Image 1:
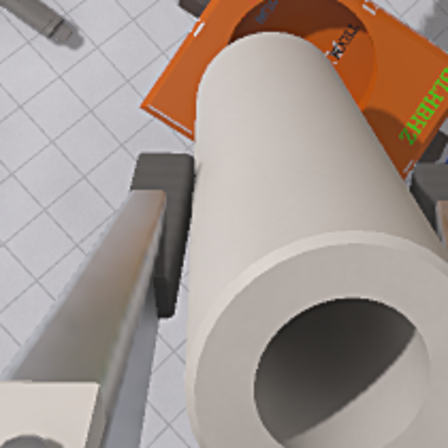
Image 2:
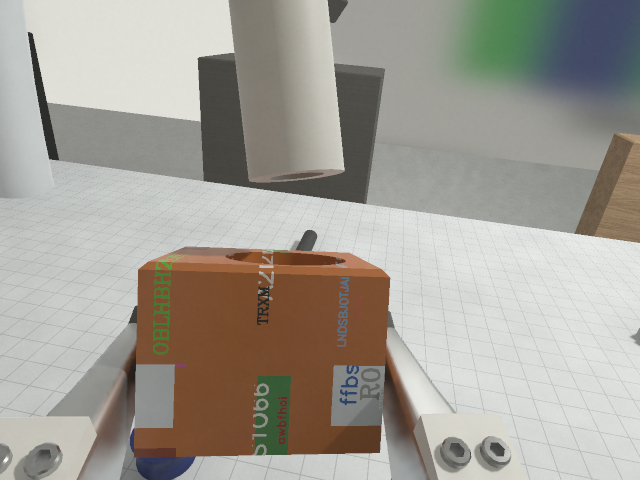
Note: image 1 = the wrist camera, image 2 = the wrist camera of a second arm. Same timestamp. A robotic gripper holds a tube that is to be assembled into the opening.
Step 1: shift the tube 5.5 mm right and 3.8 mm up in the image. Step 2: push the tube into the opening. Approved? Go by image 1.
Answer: No. Swing the tube's tail end 6.7° left and 5.5° up in the image, pivoting on its tip. Then make that move, and guide it straight in.
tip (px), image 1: [270, 103]
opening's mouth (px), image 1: [301, 67]
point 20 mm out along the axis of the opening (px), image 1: [299, 80]
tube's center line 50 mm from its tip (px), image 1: [294, 194]
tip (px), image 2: [297, 176]
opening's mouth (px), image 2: [286, 257]
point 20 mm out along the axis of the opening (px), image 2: [289, 187]
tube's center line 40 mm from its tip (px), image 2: [282, 38]
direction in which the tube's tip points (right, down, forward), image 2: [0.10, 0.99, 0.06]
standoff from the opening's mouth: 23.8 mm
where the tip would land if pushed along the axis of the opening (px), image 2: [293, 255]
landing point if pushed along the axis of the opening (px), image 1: [276, 85]
